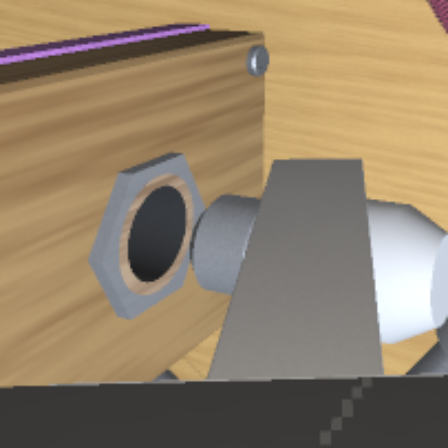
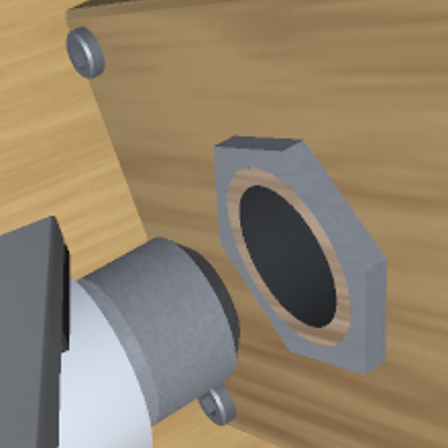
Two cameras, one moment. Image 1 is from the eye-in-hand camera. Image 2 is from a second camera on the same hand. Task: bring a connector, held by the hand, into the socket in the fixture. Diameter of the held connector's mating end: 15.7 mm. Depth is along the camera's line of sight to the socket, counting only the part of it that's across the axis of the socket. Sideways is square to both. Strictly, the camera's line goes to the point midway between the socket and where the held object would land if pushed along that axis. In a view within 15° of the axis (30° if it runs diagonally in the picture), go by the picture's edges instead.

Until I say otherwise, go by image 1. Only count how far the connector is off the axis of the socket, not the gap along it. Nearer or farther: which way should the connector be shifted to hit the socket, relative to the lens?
Nearer

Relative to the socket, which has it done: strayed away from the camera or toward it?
away
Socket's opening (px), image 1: (158, 233)
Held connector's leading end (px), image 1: (208, 239)
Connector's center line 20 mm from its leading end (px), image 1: (311, 257)
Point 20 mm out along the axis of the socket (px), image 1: (256, 250)
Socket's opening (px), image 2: (286, 256)
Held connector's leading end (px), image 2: (207, 297)
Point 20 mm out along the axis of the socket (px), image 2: (130, 348)
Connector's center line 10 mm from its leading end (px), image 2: (127, 344)
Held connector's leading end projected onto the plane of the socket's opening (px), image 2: (280, 254)
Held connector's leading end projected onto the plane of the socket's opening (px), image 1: (162, 231)

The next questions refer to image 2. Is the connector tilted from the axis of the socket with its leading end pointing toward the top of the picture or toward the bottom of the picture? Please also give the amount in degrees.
0.0°
